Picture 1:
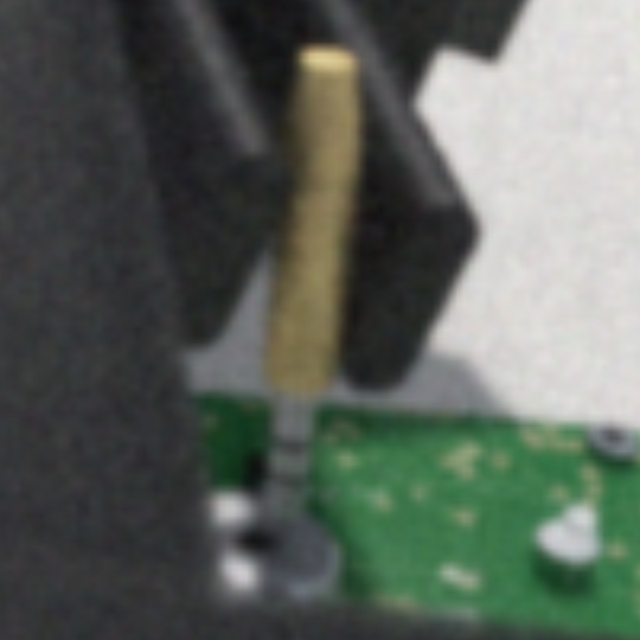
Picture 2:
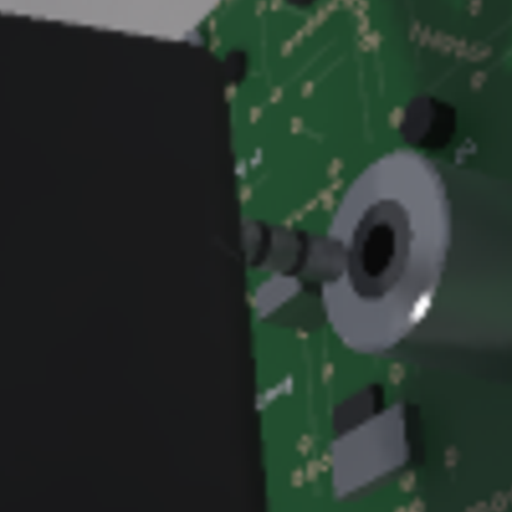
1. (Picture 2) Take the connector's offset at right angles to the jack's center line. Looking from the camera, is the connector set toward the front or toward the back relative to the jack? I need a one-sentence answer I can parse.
It is set toward the back.

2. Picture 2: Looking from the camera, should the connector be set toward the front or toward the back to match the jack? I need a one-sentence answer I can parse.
It should be set toward the front.

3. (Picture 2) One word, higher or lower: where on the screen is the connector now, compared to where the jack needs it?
lower

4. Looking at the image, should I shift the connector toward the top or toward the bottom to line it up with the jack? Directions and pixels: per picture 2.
Shift it toward the top of the image.
